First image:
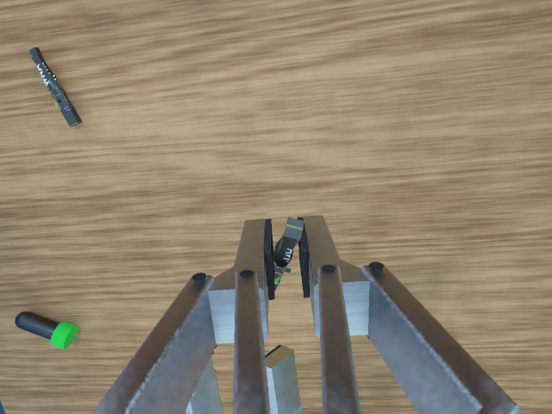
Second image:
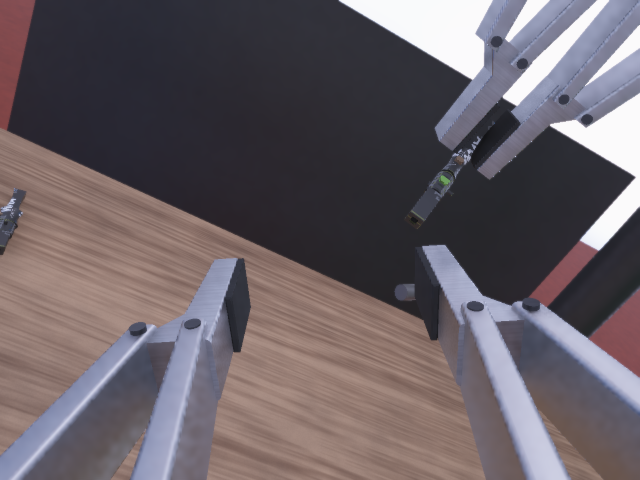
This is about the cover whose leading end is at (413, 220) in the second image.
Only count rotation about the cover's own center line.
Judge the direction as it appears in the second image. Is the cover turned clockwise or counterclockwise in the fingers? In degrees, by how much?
15° counterclockwise

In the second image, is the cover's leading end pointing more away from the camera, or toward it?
Toward

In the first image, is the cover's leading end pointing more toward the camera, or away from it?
Away

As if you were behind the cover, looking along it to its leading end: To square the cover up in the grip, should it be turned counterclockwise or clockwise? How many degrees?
15° counterclockwise

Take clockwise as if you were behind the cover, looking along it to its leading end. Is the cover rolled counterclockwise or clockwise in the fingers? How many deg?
15° clockwise

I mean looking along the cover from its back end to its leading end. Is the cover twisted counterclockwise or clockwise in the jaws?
Clockwise
